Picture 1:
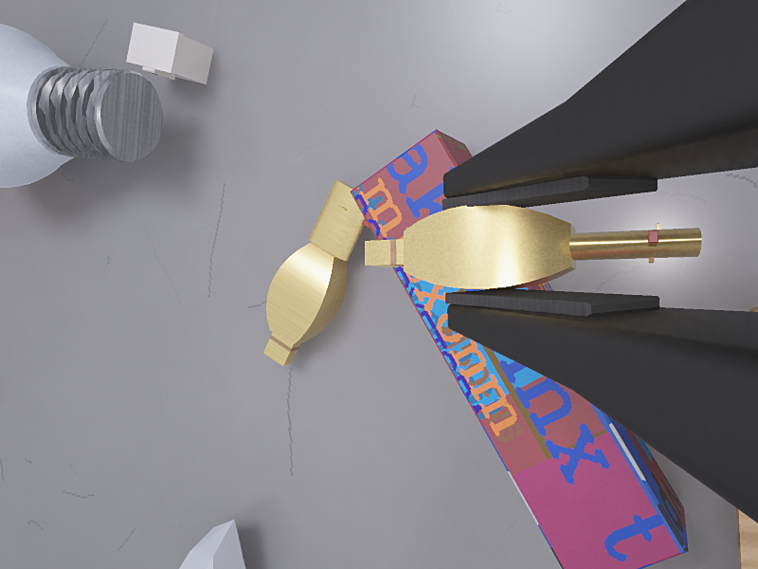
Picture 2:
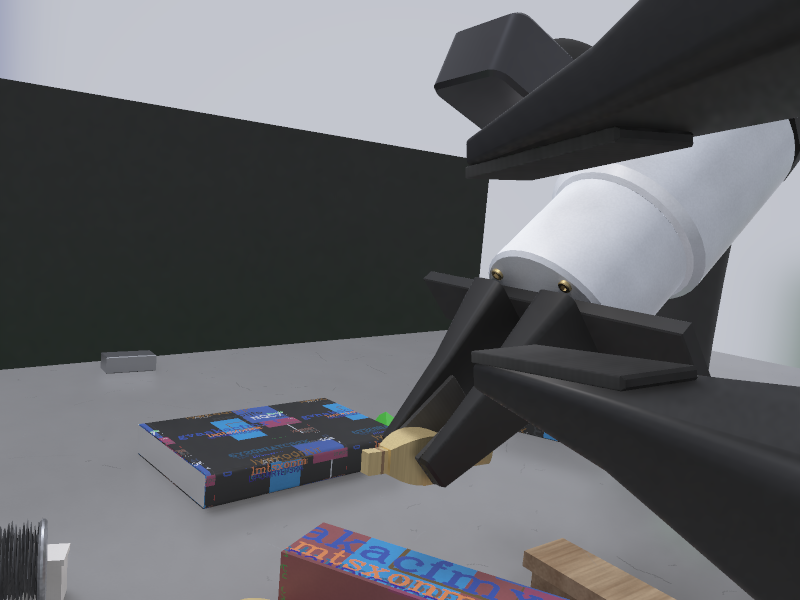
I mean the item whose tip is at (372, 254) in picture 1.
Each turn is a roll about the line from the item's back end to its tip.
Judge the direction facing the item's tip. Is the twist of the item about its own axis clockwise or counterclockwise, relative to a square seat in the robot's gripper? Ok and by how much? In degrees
Counterclockwise, 4 degrees
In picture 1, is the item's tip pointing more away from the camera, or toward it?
Away
